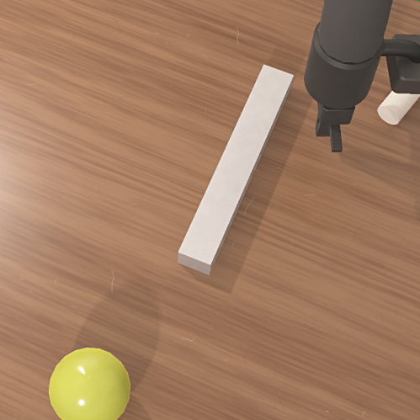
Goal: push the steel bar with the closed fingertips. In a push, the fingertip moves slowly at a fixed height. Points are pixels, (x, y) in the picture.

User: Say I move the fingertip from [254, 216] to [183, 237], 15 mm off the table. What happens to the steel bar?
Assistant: It slides, and turns clockwise by about 15° (seen from above).
